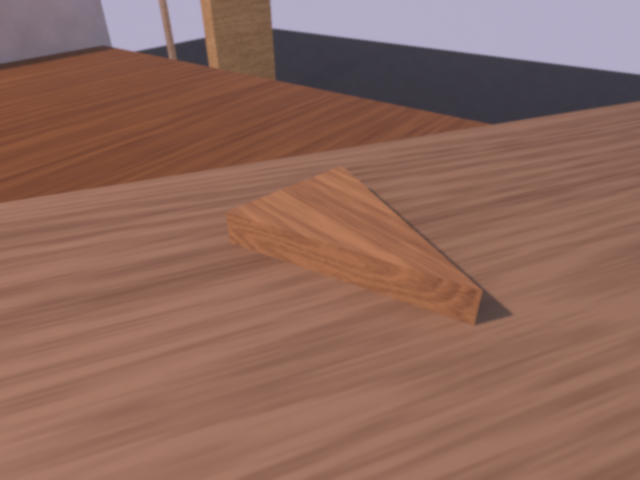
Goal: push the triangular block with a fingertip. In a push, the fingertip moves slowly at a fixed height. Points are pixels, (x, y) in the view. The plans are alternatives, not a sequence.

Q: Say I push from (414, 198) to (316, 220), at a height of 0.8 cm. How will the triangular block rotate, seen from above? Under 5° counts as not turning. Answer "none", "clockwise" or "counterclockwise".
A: counterclockwise

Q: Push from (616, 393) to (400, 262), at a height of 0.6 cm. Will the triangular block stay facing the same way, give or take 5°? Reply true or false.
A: true

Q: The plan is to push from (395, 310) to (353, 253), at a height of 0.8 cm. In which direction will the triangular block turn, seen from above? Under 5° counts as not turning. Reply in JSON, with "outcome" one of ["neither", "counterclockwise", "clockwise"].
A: {"outcome": "counterclockwise"}
